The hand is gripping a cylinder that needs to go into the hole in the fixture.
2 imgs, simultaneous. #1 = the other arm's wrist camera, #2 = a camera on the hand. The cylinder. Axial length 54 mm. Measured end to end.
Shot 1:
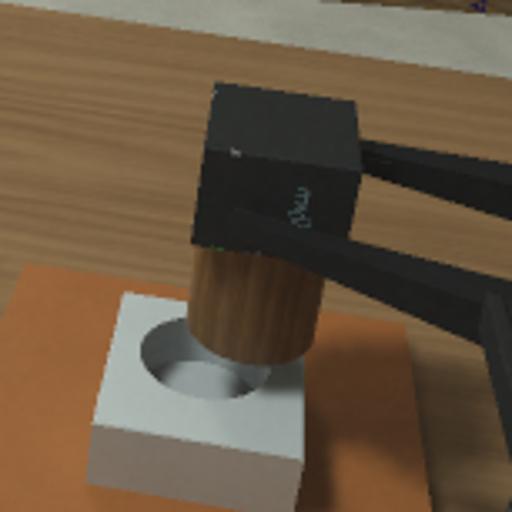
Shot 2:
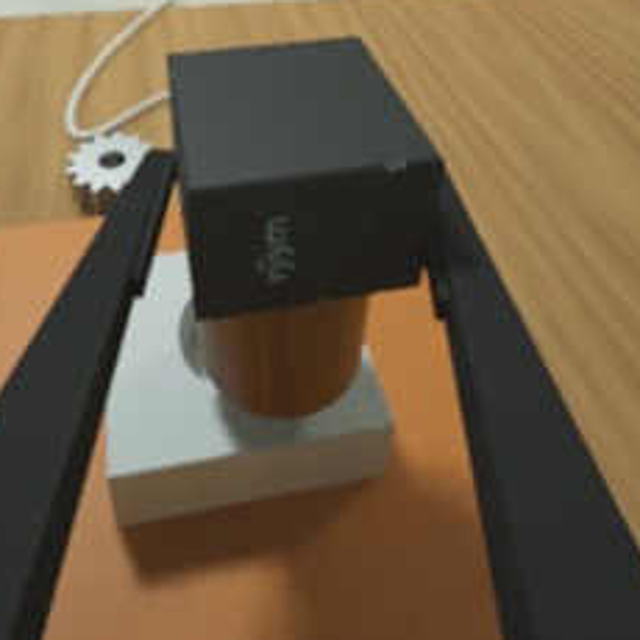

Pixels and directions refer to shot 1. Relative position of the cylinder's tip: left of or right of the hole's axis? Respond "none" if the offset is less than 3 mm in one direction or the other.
Right
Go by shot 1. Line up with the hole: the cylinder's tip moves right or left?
Left
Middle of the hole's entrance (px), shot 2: (254, 327)
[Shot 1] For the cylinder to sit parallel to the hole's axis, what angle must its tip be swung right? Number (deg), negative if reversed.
0
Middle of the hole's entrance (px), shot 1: (204, 356)
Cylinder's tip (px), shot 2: (280, 337)
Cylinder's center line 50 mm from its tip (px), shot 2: (287, 122)
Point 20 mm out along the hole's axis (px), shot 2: (256, 260)
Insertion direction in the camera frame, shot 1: [-0.10, 0.90, 0.42]
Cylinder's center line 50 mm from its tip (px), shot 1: (281, 139)
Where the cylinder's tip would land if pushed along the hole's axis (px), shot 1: (244, 355)
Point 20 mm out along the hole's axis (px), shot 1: (216, 287)
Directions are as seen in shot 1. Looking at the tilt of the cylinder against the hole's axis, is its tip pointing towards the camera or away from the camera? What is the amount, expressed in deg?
Away, 1°
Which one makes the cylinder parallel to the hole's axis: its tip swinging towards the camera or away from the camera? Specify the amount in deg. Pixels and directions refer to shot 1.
Towards, 1°
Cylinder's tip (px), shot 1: (250, 324)
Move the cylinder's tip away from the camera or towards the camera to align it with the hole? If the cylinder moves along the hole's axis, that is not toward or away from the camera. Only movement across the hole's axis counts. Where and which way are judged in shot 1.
Towards
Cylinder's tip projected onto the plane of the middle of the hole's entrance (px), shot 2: (277, 367)
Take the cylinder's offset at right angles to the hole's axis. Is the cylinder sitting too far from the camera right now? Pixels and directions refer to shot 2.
No
